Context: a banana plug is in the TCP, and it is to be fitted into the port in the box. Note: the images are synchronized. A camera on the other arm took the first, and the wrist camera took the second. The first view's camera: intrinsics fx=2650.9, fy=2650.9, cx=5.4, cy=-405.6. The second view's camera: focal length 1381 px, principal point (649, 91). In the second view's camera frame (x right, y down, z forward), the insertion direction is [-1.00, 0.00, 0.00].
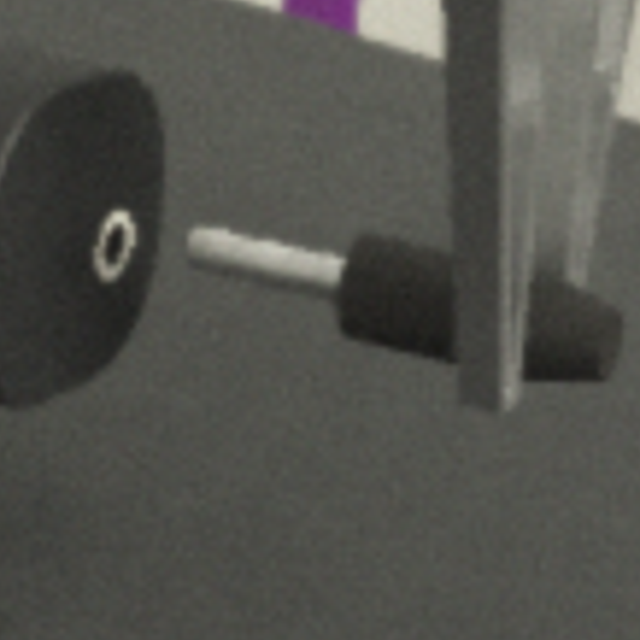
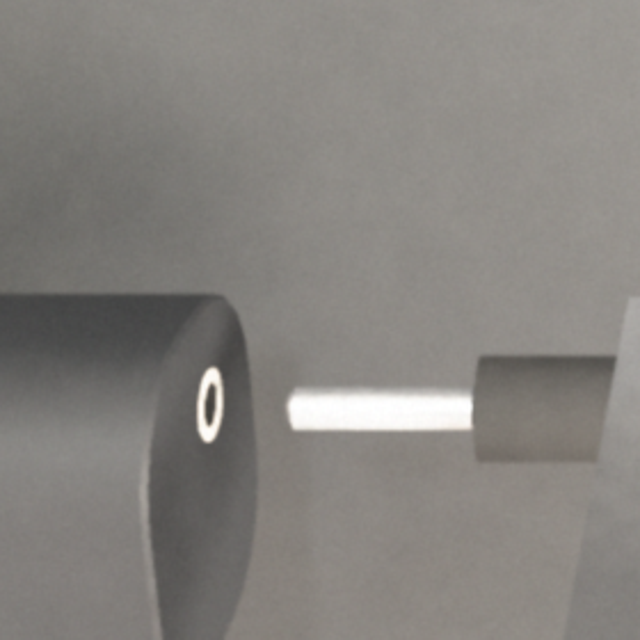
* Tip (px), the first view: (190, 246)
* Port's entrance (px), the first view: (114, 245)
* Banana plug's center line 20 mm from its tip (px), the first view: (378, 289)
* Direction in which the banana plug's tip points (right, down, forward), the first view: [-0.85, -0.08, 0.52]
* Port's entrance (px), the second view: (210, 404)
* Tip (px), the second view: (290, 408)
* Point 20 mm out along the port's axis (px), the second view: (418, 404)
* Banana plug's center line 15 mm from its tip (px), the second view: (448, 408)
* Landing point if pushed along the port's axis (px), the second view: (204, 408)
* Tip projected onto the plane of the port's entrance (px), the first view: (117, 229)
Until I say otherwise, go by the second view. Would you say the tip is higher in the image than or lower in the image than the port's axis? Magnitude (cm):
0.0 cm
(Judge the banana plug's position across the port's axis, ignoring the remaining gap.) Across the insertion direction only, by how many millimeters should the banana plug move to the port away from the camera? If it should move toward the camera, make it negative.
+2 mm
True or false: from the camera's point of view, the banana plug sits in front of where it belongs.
True
